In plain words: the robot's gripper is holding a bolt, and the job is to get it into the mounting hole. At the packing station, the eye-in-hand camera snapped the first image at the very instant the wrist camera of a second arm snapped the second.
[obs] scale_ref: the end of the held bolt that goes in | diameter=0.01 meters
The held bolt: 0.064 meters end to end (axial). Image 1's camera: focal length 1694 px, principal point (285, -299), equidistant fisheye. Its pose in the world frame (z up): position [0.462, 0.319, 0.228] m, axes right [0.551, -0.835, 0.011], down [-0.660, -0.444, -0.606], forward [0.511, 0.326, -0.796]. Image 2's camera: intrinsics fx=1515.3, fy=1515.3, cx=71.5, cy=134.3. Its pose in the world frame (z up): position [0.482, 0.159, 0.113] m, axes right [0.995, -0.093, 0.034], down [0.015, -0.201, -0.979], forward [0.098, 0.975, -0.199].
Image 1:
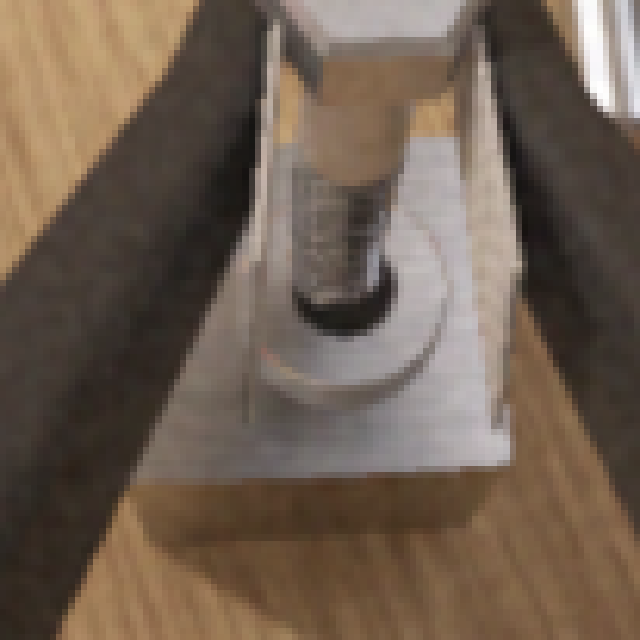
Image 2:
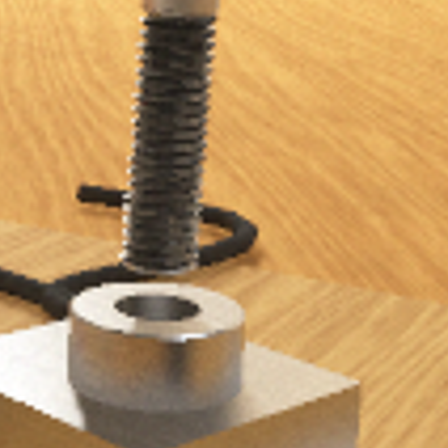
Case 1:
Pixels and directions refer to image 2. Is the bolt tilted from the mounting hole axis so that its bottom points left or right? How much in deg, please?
2° left
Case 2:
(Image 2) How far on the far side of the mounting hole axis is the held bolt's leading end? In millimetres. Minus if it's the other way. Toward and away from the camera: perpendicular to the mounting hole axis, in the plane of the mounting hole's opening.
+2
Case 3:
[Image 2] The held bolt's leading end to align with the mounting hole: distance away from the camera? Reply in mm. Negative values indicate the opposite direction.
-2
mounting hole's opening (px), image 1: (344, 287)
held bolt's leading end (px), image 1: (332, 263)
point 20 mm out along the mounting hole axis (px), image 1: (353, 225)
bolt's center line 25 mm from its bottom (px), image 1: (347, 170)
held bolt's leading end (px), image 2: (158, 265)
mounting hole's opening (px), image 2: (157, 307)
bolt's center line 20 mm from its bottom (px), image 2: (171, 112)
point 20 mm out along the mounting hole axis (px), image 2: (164, 154)
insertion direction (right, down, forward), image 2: [-0.03, 0.98, 0.20]
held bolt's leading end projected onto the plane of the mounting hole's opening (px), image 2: (157, 302)
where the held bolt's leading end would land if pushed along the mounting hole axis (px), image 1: (331, 277)
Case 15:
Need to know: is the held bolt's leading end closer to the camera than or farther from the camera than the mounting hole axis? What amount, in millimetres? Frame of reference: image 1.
1 mm farther
